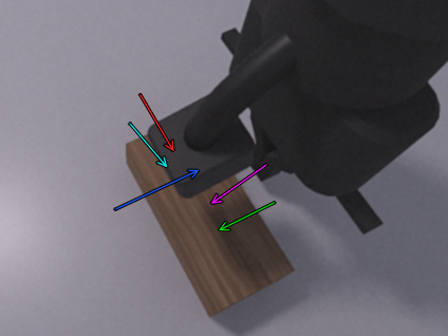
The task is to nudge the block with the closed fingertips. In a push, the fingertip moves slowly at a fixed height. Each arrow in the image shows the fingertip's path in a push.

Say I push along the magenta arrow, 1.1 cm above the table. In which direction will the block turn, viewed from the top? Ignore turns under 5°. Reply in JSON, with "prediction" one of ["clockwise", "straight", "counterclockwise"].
{"prediction": "straight"}

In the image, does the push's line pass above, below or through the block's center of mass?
Through it

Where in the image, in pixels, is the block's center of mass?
(201, 210)

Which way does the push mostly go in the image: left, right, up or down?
left

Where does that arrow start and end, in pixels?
From (266, 164) to (212, 202)
